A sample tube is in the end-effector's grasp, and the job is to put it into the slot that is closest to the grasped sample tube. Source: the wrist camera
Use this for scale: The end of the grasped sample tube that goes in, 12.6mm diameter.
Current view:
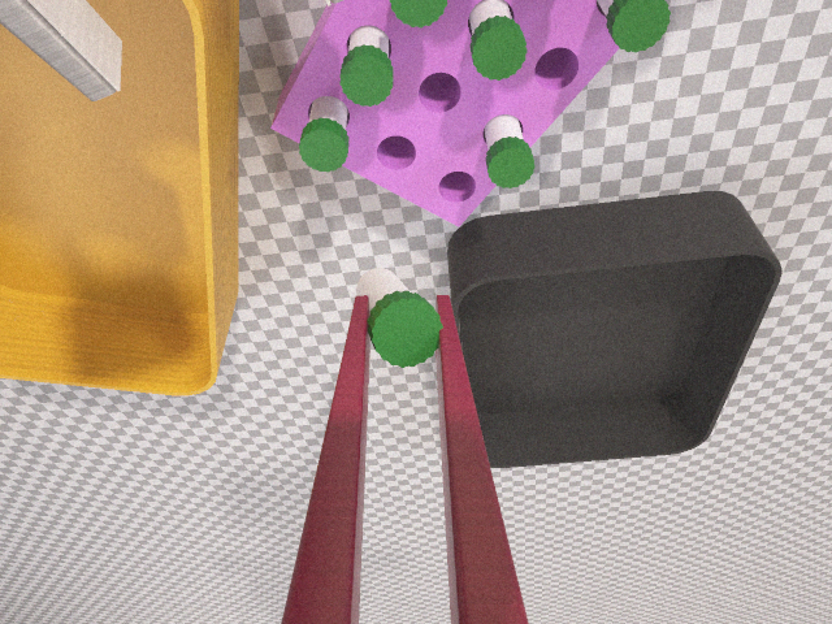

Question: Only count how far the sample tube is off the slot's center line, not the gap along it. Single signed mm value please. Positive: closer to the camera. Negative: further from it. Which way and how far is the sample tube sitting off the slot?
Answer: 3.0
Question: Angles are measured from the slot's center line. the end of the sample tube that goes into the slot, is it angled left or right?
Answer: left
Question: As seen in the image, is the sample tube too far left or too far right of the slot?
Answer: Too far left
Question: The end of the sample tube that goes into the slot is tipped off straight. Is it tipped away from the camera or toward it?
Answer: away
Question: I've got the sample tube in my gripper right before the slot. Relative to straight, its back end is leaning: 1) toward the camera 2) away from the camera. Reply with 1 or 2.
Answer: 1
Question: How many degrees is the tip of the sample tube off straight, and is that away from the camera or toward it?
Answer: 31.4°, away from the camera
